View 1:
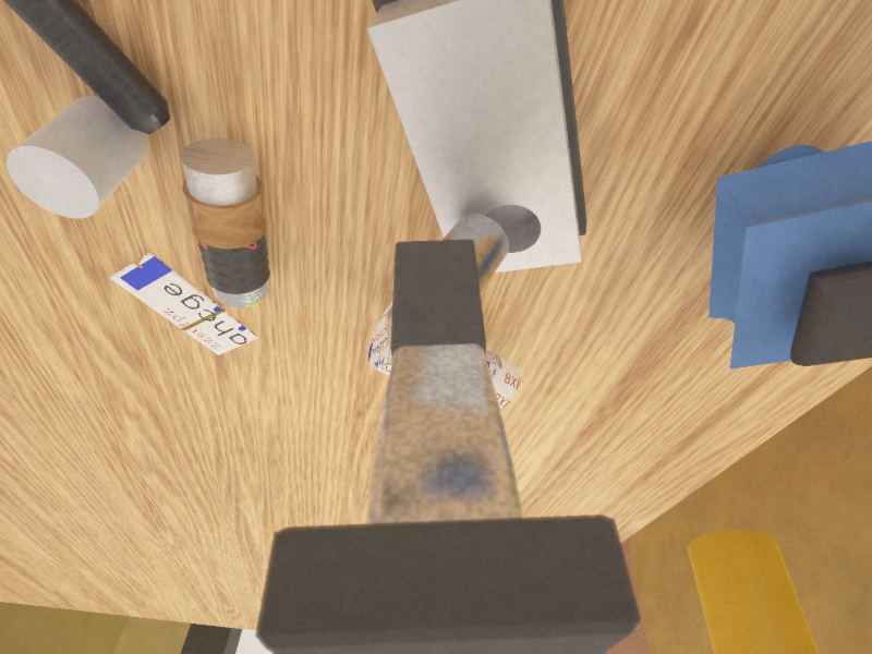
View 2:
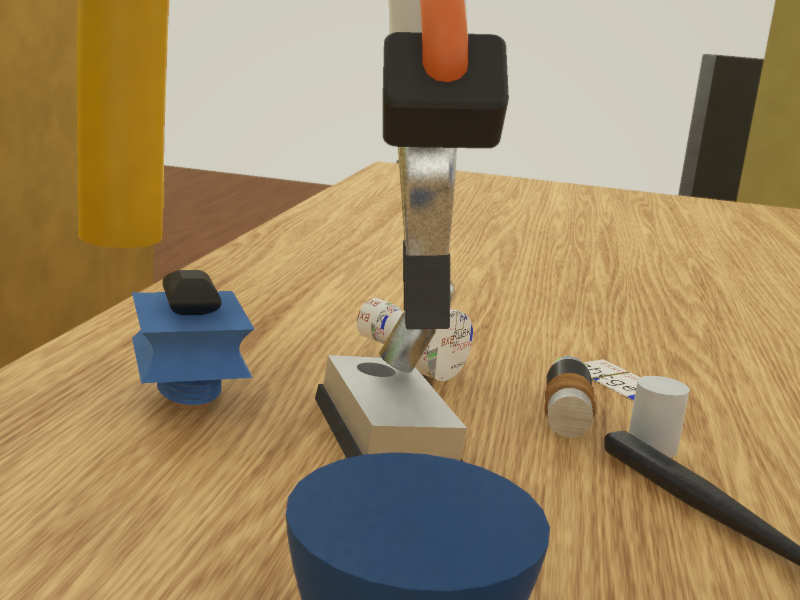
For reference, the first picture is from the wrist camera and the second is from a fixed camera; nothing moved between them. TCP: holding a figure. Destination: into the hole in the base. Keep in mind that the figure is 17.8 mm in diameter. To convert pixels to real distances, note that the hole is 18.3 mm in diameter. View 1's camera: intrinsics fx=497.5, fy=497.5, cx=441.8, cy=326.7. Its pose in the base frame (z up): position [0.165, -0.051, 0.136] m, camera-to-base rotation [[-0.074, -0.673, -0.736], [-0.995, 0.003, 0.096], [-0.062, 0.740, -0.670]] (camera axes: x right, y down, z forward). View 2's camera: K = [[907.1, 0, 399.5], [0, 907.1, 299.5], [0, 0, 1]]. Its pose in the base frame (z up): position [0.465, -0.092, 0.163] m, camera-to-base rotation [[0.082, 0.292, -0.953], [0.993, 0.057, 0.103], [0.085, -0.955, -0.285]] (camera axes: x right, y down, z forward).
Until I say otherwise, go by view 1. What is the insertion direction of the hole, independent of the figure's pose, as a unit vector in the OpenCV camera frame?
[0.14, -0.75, 0.65]

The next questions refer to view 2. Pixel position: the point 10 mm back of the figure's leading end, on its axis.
(405,344)

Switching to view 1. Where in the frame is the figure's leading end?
(482,238)

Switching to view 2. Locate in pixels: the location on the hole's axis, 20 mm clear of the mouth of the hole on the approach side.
(382,329)

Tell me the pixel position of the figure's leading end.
(395,362)

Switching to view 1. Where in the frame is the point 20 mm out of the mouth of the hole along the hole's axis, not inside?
(507,274)

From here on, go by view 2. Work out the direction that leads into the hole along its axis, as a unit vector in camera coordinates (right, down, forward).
[-0.16, 0.95, 0.26]

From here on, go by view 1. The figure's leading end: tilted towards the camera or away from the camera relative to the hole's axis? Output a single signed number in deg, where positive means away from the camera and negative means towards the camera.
0

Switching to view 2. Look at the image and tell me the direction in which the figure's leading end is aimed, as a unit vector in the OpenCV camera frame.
[-0.49, 0.84, 0.22]

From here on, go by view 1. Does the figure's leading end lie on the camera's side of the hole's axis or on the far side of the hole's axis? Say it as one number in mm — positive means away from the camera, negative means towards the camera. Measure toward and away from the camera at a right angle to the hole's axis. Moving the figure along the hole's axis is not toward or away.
0.5

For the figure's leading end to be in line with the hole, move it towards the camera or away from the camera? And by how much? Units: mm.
0.5 mm towards

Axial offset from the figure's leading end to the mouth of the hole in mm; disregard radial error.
4.7 mm

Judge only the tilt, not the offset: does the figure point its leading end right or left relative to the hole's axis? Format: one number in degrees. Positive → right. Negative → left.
20

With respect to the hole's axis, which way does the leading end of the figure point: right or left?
Right

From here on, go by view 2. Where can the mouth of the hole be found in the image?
(376,369)

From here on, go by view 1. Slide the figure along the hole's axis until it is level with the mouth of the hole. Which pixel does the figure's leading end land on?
(483,228)

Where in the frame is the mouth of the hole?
(510,229)

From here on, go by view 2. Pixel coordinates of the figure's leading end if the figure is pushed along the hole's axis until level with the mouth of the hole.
(393,371)

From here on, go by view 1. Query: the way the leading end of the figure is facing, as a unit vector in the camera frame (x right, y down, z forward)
[0.48, -0.67, 0.57]
